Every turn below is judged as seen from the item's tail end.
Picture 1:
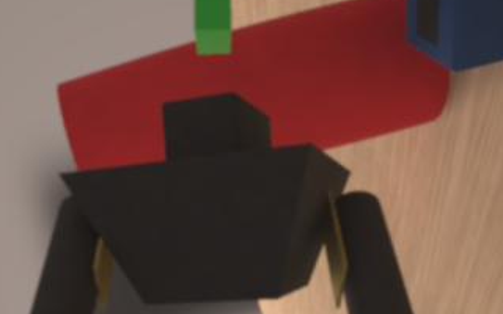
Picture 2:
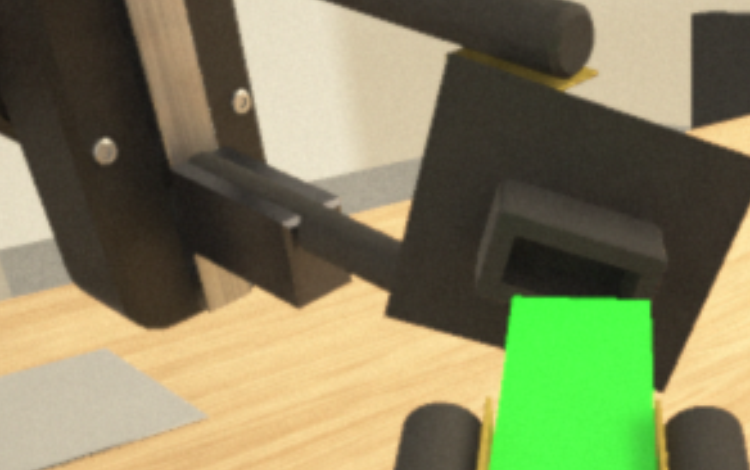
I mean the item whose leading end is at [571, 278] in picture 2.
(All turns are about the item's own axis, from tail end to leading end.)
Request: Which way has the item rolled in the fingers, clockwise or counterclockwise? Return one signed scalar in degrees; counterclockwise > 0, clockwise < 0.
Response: 18
